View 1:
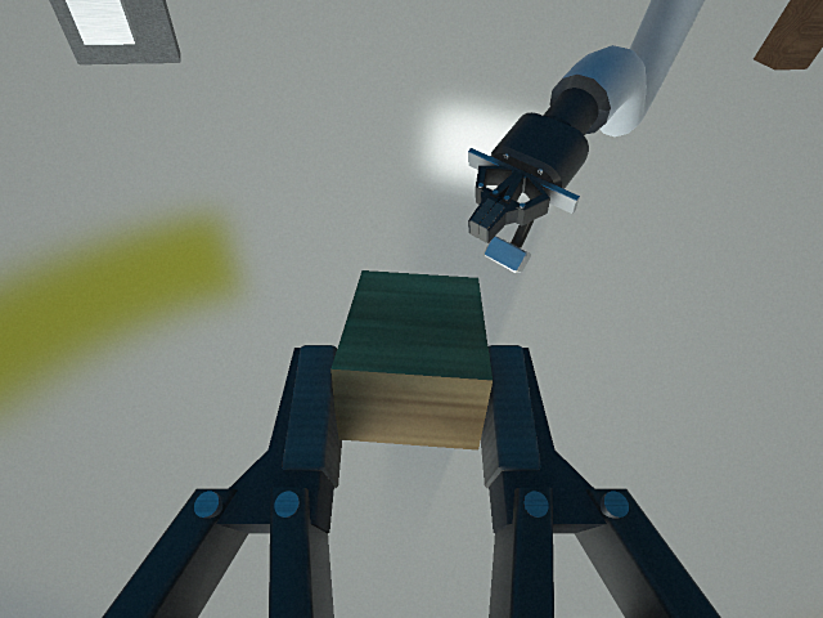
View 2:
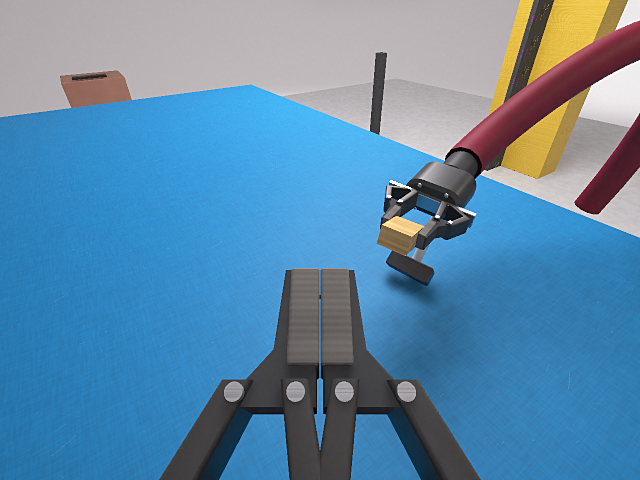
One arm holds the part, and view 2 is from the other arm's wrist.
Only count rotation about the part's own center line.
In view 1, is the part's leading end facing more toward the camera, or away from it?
away
